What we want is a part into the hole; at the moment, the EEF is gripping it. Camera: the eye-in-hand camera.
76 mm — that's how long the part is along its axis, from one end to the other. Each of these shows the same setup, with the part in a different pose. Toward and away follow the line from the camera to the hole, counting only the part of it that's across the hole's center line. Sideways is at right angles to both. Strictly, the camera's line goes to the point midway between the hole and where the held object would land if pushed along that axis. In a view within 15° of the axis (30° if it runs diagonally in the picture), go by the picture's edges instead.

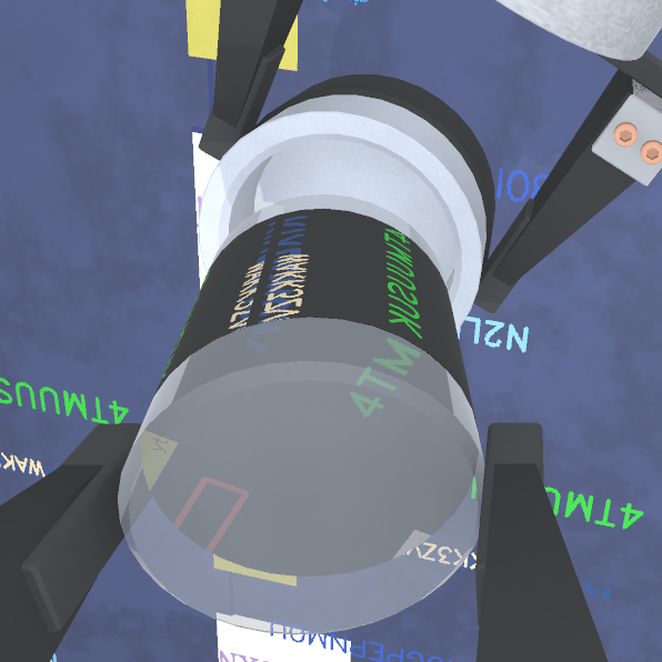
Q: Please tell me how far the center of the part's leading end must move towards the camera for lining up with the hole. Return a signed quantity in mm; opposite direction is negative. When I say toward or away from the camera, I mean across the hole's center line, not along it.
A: 0.3
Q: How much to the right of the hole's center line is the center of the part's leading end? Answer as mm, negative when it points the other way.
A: 4.0
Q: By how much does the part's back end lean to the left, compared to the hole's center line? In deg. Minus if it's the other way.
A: -10
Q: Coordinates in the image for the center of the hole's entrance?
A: (341, 255)
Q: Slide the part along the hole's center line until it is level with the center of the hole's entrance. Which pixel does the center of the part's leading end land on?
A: (353, 264)
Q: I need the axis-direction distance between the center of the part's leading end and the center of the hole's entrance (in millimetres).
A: 25.4

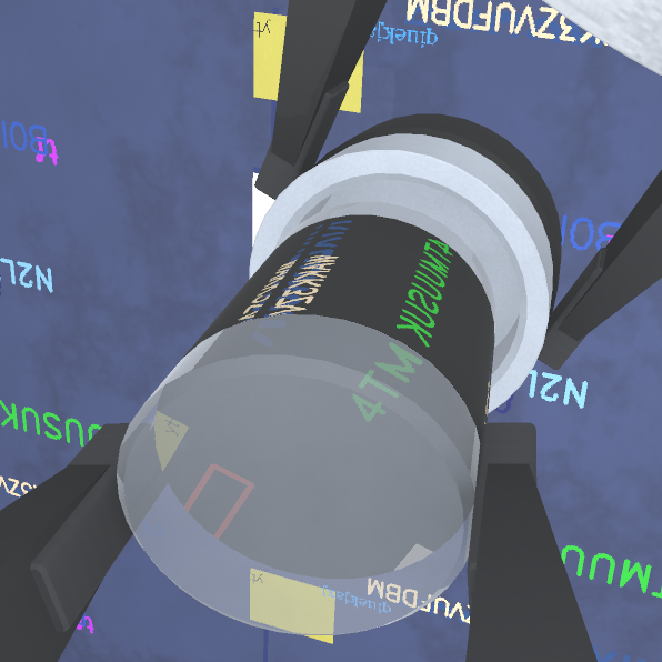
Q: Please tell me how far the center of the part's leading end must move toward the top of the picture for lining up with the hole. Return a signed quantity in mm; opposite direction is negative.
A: -0.1
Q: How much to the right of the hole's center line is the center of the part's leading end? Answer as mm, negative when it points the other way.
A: -2.7
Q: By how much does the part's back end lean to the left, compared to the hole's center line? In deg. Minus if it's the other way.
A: -4
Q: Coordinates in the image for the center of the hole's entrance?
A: (397, 303)
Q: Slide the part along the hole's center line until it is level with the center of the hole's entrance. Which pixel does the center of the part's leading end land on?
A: (387, 303)
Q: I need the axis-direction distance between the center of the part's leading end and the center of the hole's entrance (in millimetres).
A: 5.1

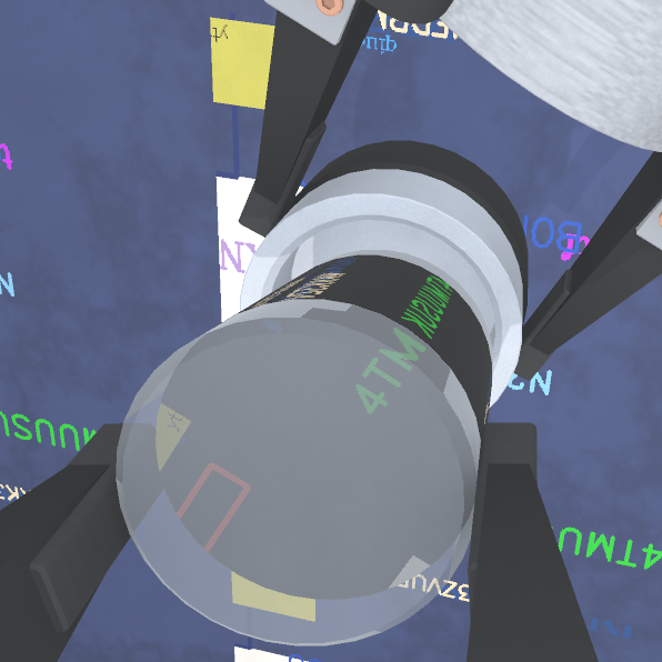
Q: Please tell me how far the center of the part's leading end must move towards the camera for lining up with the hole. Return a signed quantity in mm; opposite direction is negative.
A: -1.4
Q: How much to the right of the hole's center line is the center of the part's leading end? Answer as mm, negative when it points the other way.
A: 2.7
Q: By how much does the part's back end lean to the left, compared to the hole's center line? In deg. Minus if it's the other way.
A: 4
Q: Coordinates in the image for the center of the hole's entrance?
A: (381, 331)
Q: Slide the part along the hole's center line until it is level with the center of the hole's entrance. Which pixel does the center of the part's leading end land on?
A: (392, 330)
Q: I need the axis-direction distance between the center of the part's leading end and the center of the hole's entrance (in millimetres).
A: 16.4

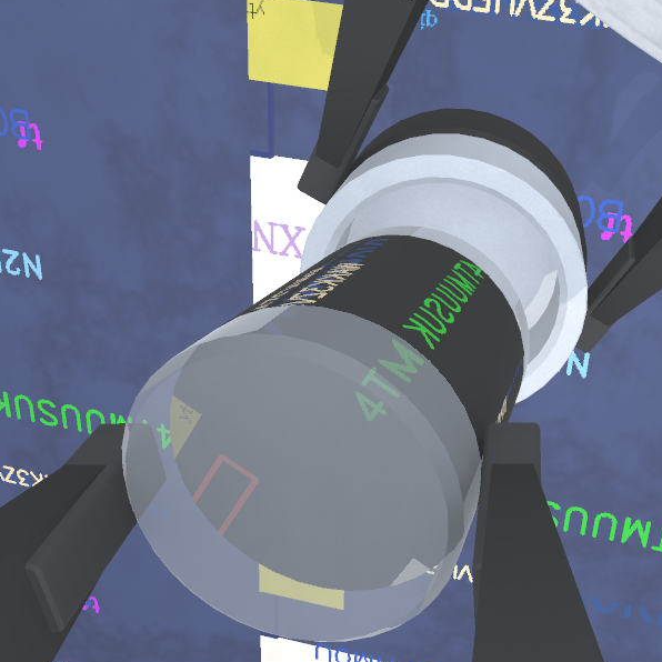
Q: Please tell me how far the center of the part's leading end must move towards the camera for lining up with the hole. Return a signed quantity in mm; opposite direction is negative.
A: 4.2
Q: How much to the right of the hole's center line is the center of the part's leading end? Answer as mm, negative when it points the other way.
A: -3.8
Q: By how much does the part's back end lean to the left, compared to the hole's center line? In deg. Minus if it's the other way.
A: 9
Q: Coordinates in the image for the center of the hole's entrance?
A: (444, 298)
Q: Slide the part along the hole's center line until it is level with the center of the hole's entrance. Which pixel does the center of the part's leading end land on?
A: (426, 308)
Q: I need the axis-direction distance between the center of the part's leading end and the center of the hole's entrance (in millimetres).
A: 15.8

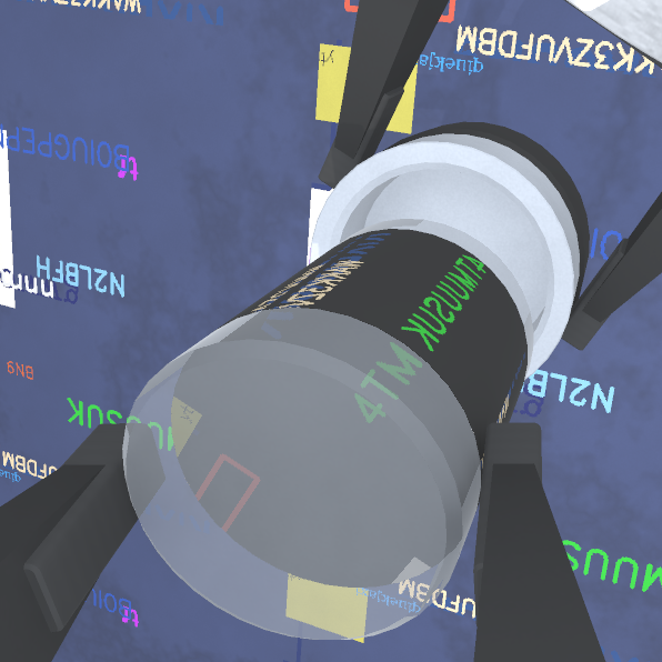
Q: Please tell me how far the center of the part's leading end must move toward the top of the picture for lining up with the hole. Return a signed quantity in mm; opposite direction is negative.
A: 4.1
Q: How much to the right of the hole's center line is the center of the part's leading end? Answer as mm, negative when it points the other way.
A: 2.9
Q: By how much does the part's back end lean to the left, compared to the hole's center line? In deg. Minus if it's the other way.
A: 2
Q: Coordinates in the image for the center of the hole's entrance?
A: (439, 280)
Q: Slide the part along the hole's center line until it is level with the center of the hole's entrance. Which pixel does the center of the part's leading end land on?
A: (449, 294)
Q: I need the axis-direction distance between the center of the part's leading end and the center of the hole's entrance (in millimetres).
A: 29.3

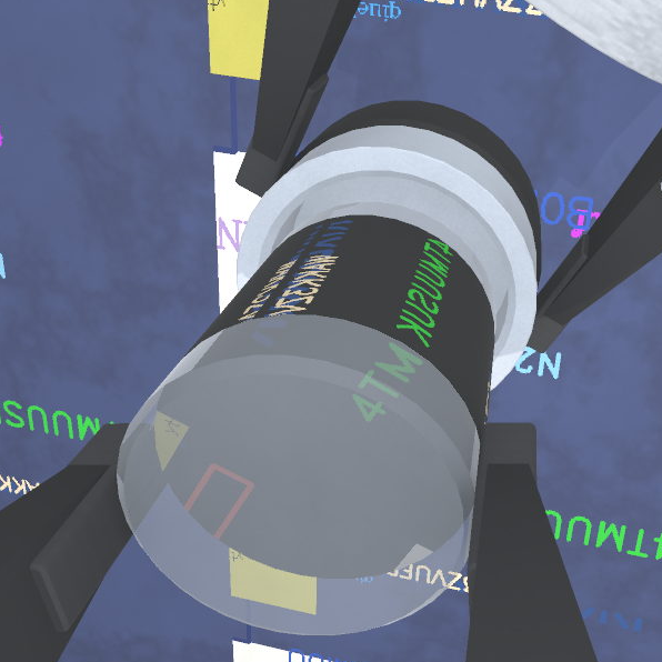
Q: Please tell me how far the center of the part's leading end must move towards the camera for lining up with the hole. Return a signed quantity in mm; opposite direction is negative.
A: 0.0
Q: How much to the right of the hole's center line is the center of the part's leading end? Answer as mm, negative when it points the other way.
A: 0.0
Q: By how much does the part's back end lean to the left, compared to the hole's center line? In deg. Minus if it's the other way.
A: 0
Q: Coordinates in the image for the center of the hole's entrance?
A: (387, 297)
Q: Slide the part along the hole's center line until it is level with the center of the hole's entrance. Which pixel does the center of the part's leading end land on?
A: (387, 297)
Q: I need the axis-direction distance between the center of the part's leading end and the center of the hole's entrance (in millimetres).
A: 8.0

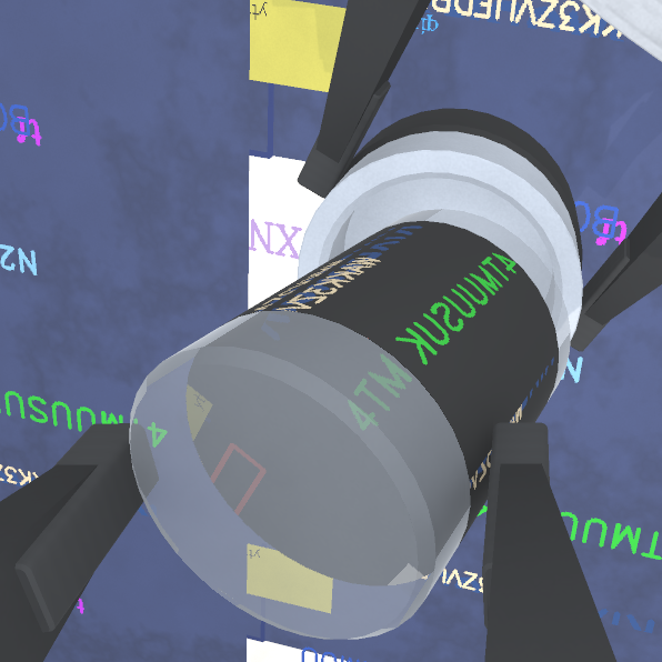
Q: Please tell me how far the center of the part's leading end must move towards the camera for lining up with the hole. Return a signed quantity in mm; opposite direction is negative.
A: -3.5
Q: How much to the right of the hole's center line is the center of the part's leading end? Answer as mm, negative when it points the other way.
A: 6.7
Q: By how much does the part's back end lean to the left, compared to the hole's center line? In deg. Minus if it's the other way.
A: 18
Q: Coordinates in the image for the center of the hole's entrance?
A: (440, 293)
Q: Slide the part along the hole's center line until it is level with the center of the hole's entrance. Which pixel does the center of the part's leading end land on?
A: (467, 287)
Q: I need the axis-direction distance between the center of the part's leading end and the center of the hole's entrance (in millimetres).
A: 20.5

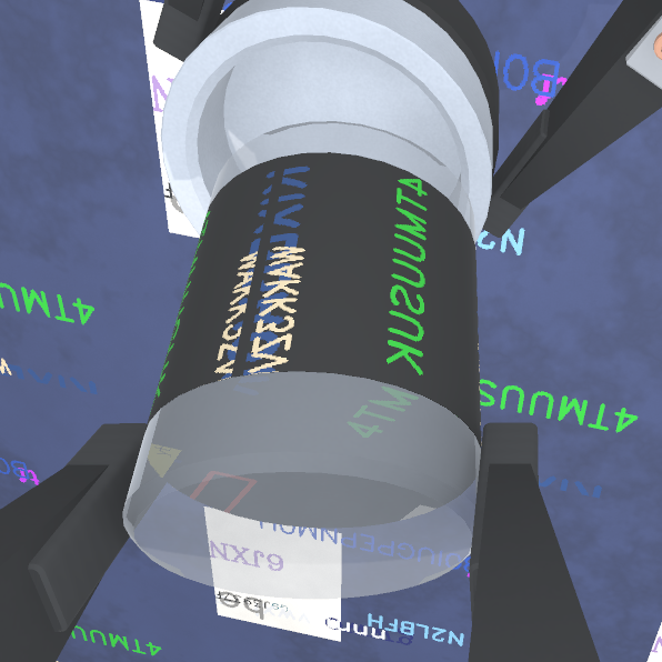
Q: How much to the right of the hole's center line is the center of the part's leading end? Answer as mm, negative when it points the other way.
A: 7.0
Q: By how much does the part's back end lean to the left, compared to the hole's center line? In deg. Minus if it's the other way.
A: -8
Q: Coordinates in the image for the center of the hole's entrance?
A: (330, 178)
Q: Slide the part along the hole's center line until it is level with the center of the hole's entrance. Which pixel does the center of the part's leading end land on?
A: (359, 189)
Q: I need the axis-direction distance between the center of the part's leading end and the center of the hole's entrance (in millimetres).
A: 15.2
